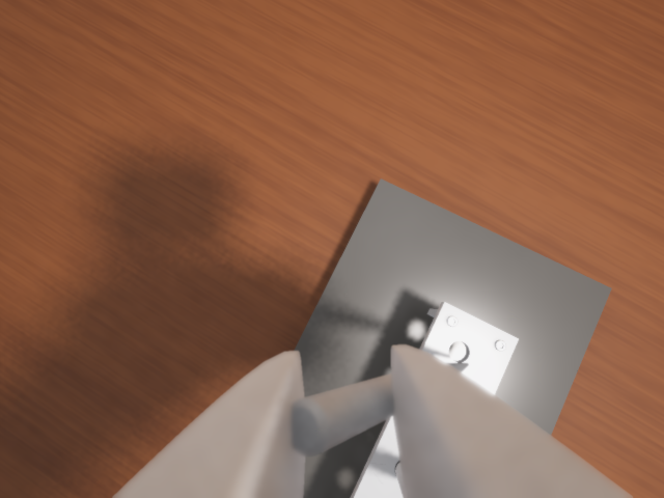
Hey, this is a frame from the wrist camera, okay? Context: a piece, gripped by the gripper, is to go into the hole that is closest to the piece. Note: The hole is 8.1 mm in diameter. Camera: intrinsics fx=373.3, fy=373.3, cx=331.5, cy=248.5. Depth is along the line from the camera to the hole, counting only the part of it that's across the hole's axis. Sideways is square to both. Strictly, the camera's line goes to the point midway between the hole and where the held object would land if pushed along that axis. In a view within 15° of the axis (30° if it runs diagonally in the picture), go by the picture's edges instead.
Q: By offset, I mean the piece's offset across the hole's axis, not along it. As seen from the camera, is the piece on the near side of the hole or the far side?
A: far
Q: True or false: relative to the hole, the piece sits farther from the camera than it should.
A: True
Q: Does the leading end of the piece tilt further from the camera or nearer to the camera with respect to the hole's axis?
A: Further
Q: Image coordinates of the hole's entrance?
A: [459, 351]
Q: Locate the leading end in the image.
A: [467, 364]
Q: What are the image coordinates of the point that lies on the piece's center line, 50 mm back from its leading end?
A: [419, 382]
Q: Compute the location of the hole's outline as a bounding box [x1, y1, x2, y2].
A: [448, 341, 470, 362]
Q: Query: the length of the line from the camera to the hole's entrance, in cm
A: 15.6 cm
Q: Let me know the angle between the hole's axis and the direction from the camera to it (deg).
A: 18.3 degrees
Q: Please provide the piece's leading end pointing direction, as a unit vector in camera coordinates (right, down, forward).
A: [0.54, 0.16, 0.83]
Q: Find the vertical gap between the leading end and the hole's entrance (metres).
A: 0.008 m
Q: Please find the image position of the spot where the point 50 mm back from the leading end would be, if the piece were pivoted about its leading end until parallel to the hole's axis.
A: [539, 402]
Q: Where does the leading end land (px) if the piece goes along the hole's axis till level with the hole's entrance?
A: [460, 361]
